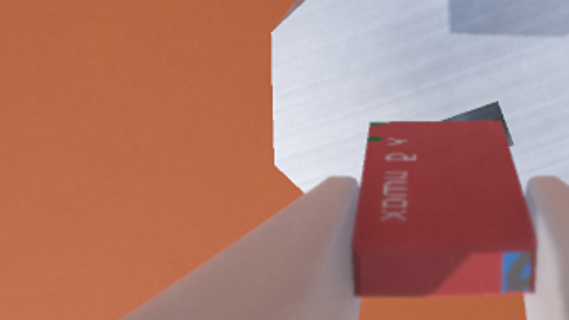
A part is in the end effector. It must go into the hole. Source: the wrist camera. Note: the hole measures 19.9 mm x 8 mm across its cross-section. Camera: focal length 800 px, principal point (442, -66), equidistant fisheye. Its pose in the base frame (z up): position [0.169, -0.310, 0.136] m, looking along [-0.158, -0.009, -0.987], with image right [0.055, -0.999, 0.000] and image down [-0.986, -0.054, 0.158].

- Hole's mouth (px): (445, 144)
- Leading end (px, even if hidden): (435, 140)
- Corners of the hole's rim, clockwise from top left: (376, 141), (497, 101), (514, 145), (395, 184)
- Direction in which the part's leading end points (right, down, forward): [-0.03, -0.12, 0.99]
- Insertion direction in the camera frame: [0.00, -0.16, 0.99]
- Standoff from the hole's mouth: 12 mm
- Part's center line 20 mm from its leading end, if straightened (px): (434, 208)
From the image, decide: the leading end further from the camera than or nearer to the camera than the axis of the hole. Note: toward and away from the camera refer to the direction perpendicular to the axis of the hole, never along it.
Nearer
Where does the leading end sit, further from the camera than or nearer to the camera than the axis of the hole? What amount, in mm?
6 mm nearer
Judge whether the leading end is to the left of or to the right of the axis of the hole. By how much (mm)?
1 mm left
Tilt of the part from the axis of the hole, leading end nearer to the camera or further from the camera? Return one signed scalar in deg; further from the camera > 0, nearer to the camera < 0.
2
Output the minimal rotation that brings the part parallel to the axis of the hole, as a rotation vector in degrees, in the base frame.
[-2, -3, 0]
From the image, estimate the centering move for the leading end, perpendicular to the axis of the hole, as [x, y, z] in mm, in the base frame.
[-5.7, -1.8, 0.0]
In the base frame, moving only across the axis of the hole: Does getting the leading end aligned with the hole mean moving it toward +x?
No
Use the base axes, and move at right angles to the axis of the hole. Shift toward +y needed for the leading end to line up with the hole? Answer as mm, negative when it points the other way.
-2
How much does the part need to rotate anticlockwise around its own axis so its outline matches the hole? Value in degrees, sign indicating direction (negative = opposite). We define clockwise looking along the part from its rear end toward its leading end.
20
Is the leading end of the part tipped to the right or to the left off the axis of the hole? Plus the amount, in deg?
2 degrees left
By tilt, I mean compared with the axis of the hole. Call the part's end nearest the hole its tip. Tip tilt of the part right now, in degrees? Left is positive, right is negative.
+2°
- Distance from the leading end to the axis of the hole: 6 mm
